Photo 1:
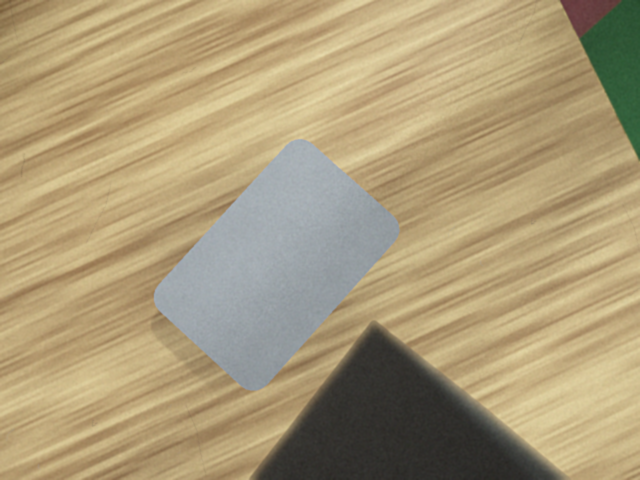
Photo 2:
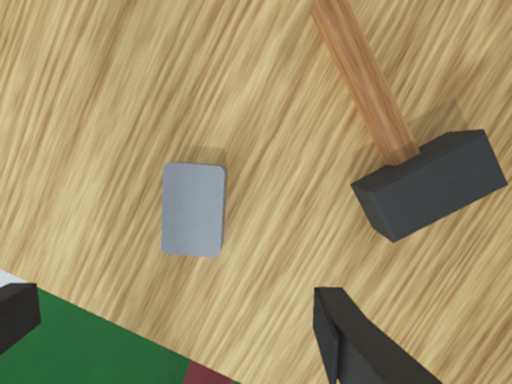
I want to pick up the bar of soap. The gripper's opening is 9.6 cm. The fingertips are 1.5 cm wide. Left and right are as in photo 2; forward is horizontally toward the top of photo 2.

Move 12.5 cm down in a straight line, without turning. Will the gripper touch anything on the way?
No.
